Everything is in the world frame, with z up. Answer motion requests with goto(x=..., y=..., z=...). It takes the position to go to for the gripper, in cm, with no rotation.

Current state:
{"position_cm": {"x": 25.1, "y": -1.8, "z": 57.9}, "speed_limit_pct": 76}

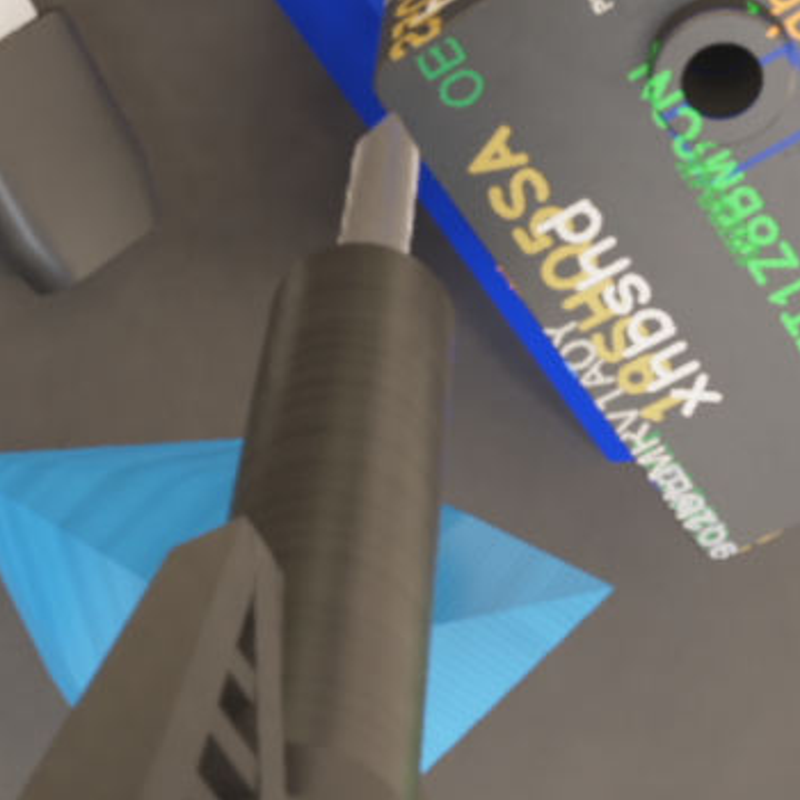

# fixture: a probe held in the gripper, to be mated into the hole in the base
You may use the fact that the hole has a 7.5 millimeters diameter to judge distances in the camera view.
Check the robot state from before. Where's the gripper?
{"x": 25.1, "y": -1.8, "z": 57.9}
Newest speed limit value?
76%
